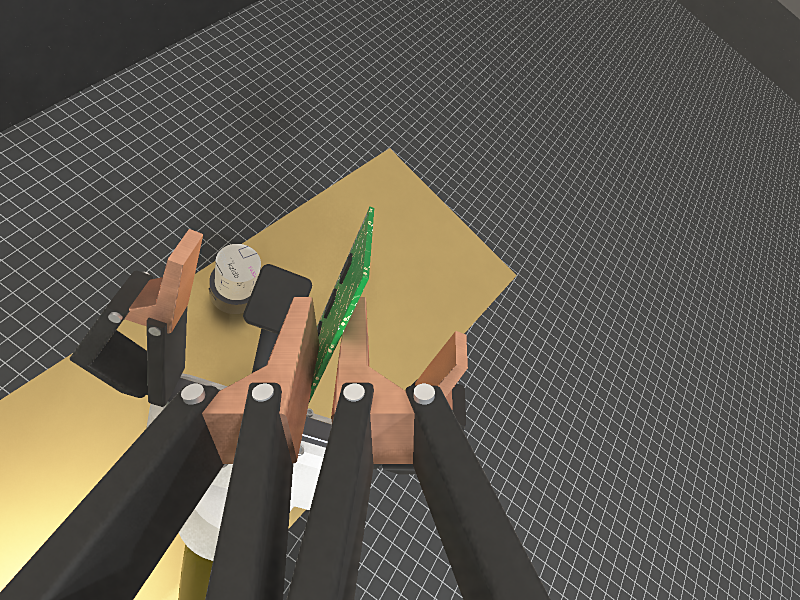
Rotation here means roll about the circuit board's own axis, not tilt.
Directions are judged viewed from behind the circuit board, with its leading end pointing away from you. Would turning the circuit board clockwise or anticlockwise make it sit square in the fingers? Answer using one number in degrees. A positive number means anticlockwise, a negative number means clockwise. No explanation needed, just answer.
24

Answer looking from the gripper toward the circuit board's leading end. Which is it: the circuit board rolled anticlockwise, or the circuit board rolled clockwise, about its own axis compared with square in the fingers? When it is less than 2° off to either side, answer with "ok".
clockwise

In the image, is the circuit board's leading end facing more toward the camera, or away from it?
away

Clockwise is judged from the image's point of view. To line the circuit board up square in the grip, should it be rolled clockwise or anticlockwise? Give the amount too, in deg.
anticlockwise, 24°
